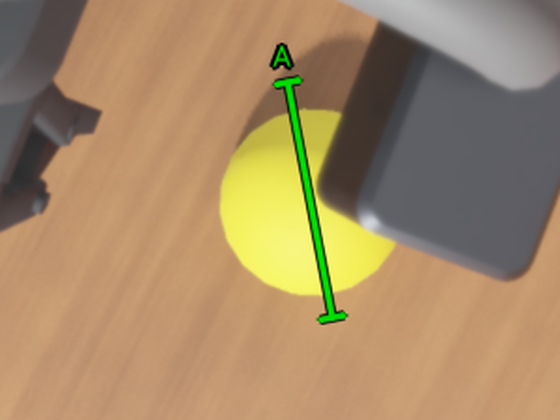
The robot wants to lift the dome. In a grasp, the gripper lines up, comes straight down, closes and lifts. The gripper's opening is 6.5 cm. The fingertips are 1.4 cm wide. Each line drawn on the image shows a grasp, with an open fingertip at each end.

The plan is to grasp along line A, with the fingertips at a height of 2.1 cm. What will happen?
It slips out of the fingers as they lift.
